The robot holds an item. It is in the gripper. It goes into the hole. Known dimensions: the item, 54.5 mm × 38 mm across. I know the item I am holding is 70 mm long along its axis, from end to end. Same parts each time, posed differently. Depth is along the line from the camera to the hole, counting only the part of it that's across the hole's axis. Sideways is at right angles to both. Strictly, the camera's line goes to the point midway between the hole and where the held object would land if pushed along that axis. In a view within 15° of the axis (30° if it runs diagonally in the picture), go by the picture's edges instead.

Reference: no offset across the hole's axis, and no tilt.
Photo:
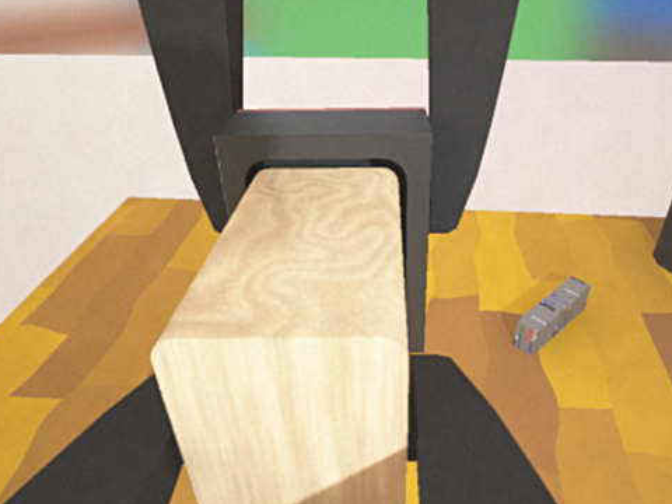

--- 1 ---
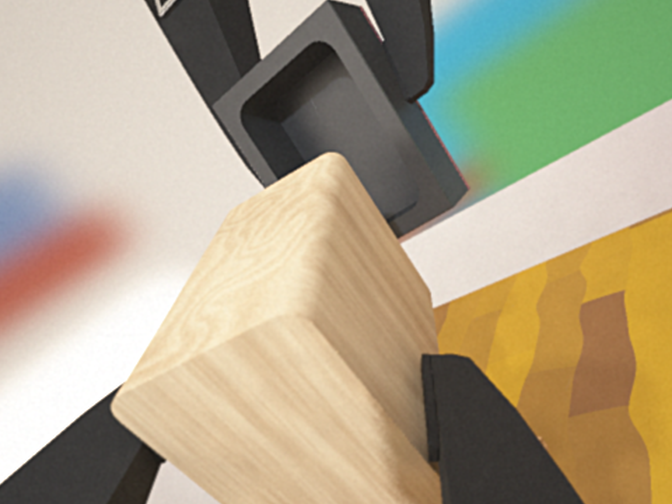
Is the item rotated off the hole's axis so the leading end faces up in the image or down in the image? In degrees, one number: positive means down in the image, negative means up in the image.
-18
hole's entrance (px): (326, 154)

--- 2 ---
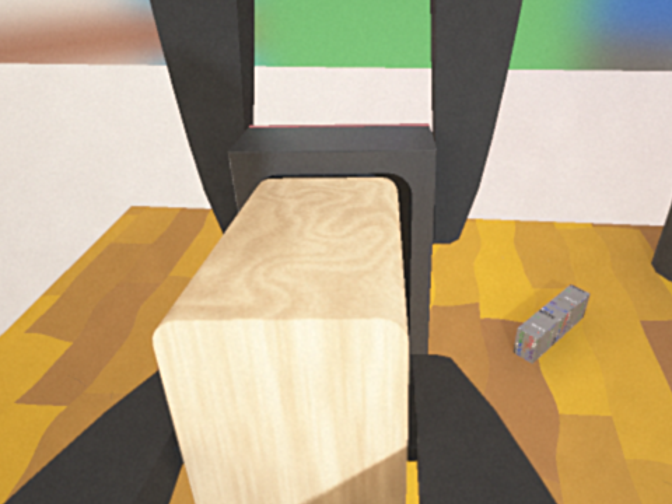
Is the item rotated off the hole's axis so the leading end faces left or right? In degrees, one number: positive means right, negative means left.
+1
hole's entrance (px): (339, 268)

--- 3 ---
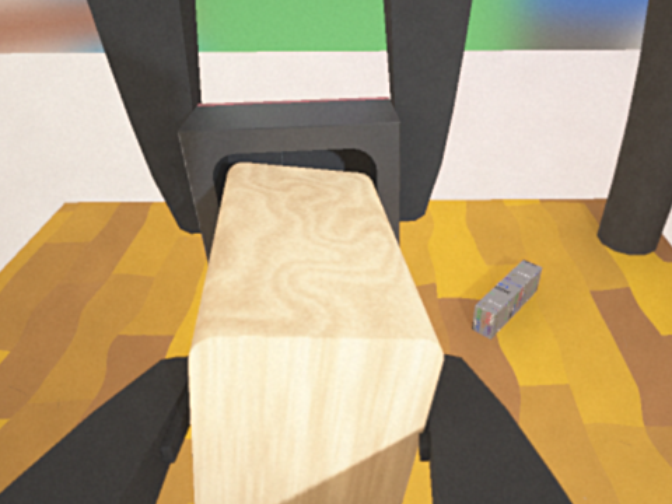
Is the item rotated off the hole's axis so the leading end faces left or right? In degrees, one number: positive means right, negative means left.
-4
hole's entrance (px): (304, 251)

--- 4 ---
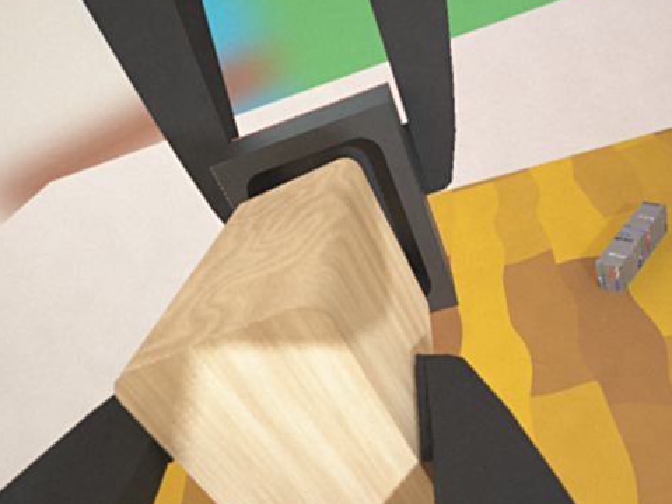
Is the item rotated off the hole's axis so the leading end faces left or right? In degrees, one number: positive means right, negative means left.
+1
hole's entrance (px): (344, 242)

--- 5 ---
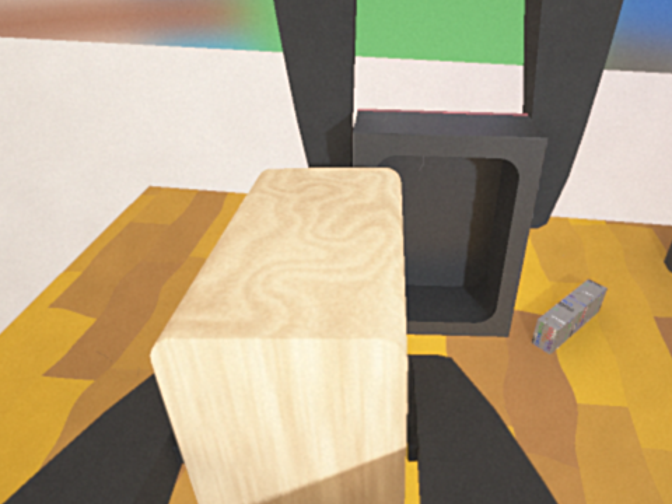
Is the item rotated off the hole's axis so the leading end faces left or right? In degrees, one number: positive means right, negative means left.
0
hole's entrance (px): (440, 247)

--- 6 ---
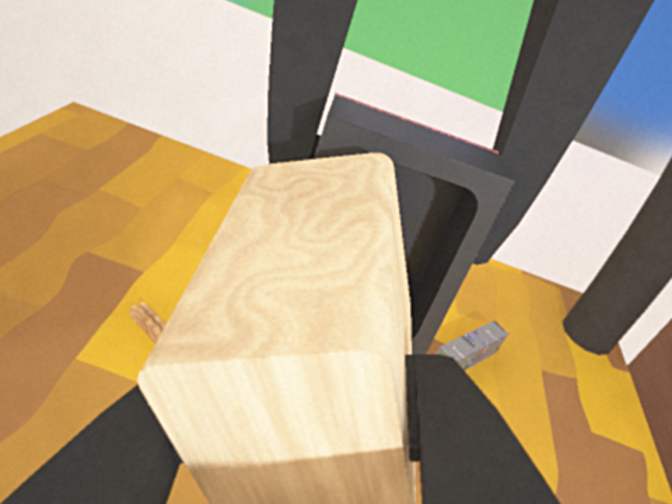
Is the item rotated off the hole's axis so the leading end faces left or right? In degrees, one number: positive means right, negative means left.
+1
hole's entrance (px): (380, 257)

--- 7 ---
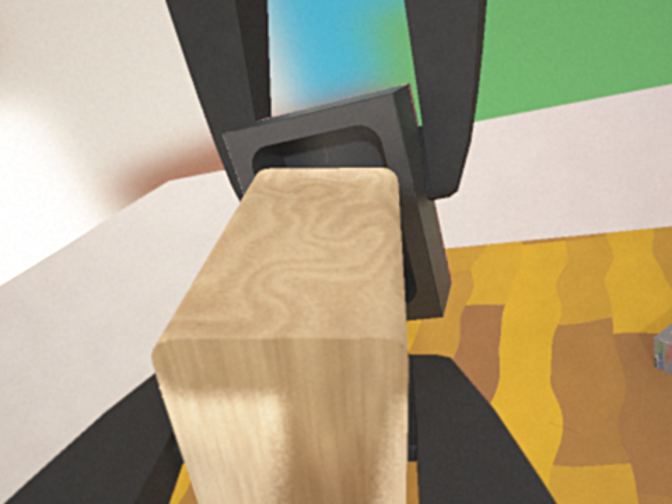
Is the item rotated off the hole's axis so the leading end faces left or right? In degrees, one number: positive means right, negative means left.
-13
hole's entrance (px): (335, 229)
